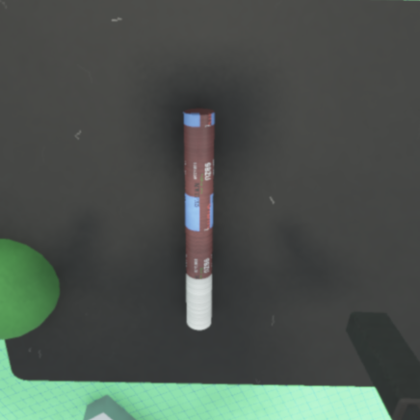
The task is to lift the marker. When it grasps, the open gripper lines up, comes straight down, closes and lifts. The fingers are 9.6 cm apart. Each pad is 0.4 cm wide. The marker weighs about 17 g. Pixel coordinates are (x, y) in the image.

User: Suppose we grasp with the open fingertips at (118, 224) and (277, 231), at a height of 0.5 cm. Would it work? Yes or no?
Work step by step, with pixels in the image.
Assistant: Way in: clear.
The fingers overlap it by 1.1 cm from their tips.
Width at the pads: 1.5 cm
Once gripped, the pads press on it head-on.
Weight: about 17 g
Center of mass: (199, 230), 0.1 cm horizontally from the middle of where it's gripped
The pads can hold that.
Answer: Yes
